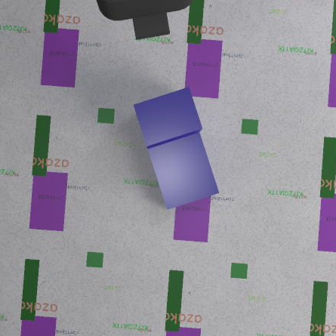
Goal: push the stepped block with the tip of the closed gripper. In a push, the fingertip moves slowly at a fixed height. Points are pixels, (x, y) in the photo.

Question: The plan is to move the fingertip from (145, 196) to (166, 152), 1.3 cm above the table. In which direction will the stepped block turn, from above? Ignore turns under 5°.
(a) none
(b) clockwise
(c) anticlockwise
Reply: c
